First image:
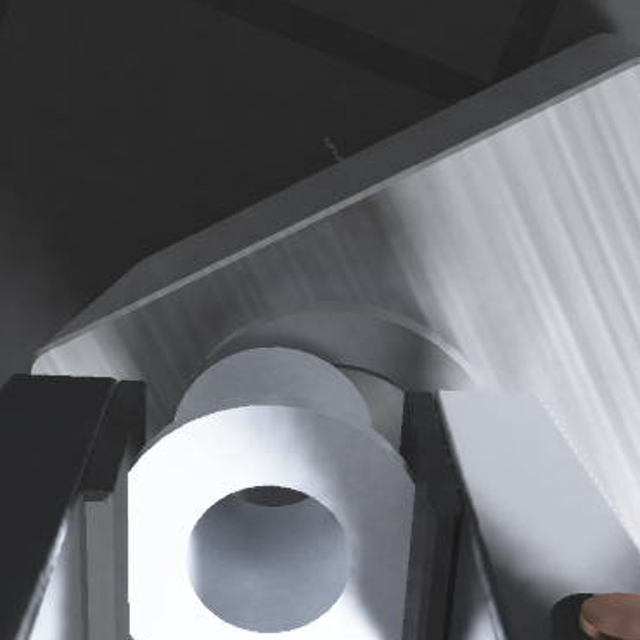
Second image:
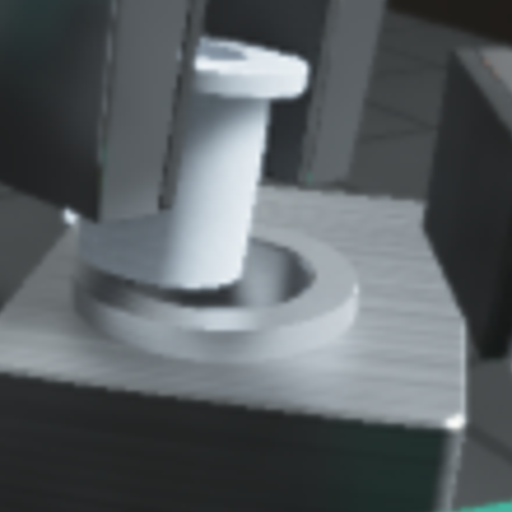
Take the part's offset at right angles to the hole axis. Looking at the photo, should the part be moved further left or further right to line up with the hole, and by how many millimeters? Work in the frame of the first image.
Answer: Further right, 5.6 mm
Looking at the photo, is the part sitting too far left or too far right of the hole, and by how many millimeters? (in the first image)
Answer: Too far left, 5.6 mm
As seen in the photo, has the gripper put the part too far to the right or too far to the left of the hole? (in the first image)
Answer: It has put it too far to the left.
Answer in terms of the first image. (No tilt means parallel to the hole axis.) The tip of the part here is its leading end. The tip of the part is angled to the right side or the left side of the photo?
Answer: It is angled to the left side.
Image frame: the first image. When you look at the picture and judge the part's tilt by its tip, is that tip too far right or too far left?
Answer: The tip is too far left.
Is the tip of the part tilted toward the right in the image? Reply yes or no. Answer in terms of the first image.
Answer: no
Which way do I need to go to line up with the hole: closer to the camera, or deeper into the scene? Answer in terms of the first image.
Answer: Deeper into the scene.
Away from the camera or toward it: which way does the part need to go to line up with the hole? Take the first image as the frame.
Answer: away
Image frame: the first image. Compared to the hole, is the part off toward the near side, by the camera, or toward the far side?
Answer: Toward the near side, 2.0 mm.
